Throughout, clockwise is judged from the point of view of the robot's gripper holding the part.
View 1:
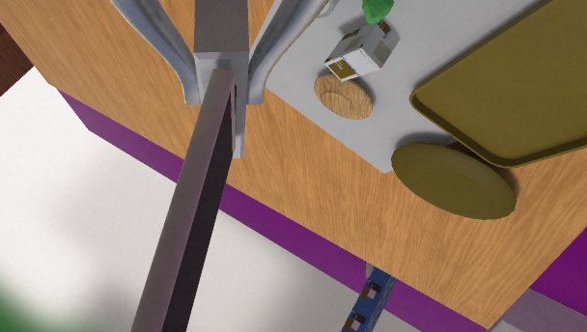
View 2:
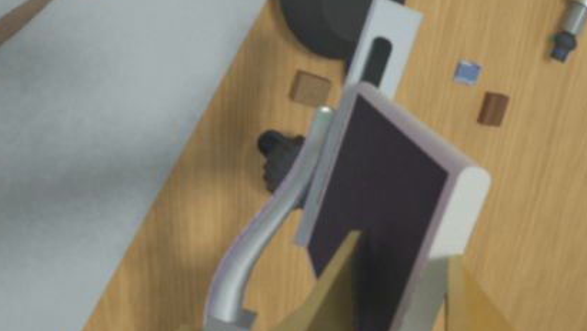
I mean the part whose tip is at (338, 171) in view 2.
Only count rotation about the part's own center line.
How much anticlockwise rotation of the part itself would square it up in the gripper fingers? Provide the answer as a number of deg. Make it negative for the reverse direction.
22
